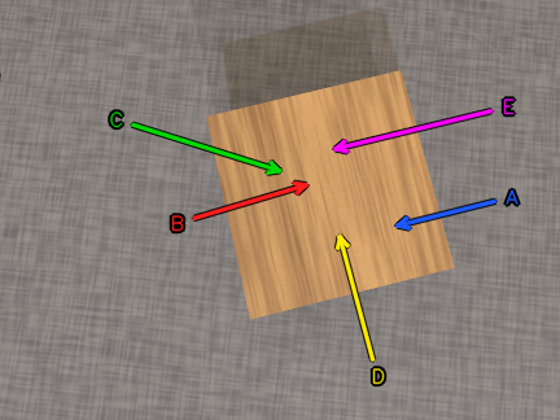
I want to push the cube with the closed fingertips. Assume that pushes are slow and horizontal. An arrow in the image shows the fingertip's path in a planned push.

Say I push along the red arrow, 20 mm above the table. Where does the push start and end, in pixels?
From (194, 218) to (305, 185)

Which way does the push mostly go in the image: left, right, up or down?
right

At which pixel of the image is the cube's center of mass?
(328, 197)

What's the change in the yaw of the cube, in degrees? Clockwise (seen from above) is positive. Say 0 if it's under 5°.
17
